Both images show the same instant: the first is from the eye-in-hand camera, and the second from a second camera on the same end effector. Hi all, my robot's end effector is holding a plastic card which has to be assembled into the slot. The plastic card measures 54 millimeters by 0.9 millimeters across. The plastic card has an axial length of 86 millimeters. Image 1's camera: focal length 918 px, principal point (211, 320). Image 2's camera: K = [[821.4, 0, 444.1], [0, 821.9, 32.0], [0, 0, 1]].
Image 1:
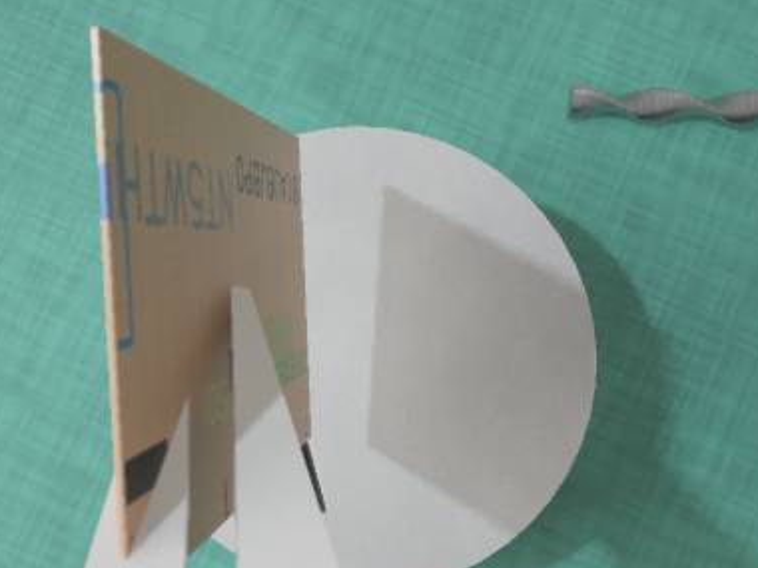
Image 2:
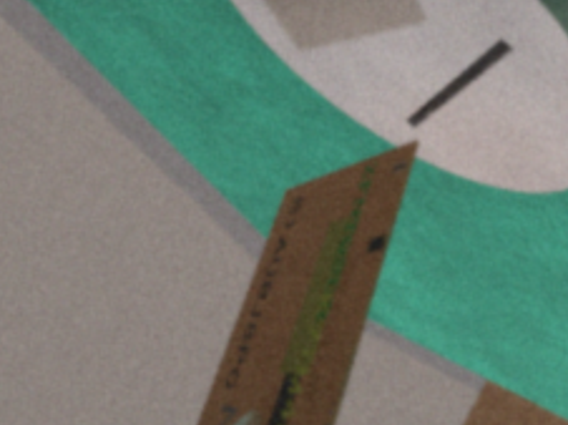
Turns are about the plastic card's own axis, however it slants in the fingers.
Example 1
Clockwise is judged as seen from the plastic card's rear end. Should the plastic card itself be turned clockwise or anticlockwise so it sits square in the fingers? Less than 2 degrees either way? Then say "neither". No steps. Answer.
clockwise

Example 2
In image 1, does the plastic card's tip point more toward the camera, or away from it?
away

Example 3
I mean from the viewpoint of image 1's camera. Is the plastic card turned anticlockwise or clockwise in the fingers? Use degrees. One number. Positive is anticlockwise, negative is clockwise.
3
